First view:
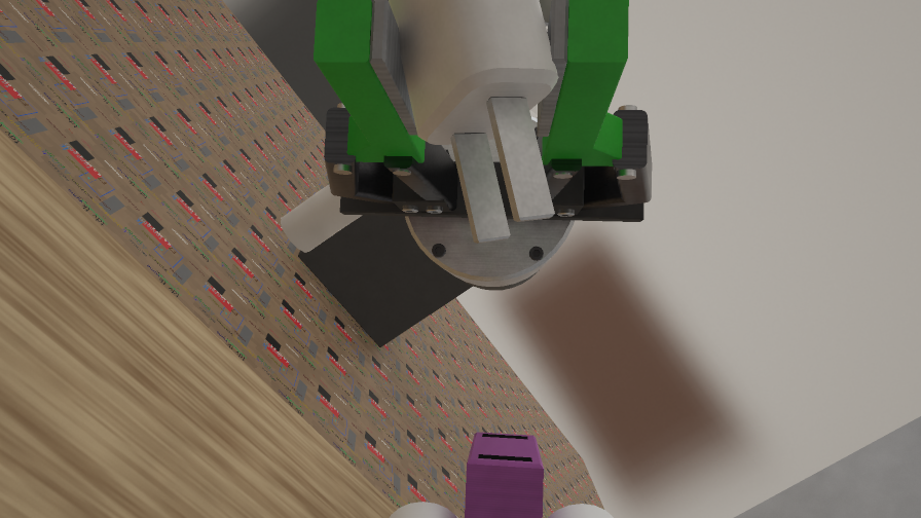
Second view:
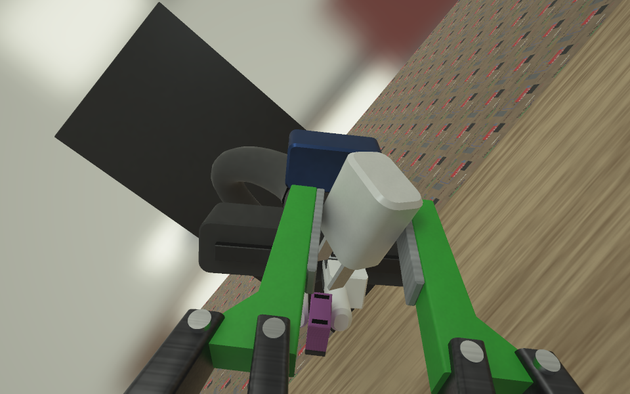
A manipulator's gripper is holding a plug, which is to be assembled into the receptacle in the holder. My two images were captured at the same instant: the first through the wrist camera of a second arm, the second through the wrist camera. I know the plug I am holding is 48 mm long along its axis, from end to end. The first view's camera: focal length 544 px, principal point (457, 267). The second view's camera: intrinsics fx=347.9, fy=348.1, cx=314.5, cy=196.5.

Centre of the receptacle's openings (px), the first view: (505, 446)
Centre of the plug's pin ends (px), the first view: (512, 230)
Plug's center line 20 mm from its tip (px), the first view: (484, 110)
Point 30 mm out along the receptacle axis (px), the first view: (512, 233)
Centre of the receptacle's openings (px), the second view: (320, 308)
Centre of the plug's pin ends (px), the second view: (327, 273)
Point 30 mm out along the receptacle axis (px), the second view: (327, 264)
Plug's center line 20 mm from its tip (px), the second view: (348, 238)
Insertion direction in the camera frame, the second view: [-0.08, 0.78, 0.62]
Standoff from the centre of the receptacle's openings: 31.3 mm
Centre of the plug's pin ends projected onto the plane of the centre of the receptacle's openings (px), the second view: (319, 320)
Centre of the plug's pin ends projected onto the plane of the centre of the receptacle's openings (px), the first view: (505, 437)
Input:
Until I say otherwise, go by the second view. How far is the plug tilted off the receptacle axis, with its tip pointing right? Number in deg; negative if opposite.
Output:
-14.8
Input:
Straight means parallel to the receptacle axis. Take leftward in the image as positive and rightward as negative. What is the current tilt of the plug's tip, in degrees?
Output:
14.8°
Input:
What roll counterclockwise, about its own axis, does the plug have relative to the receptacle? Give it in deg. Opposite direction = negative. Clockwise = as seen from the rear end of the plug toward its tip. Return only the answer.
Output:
31.0
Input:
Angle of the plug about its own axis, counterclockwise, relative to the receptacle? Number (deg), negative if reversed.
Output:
31.0
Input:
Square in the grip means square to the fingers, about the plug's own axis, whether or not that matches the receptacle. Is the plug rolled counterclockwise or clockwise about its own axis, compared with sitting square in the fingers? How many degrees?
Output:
30.9° counterclockwise
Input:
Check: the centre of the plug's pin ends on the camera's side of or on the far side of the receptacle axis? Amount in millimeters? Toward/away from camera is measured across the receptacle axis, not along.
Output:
5.6 mm to the camera's side
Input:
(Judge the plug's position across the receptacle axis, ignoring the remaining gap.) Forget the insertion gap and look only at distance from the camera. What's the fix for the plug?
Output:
Move it away from the camera.
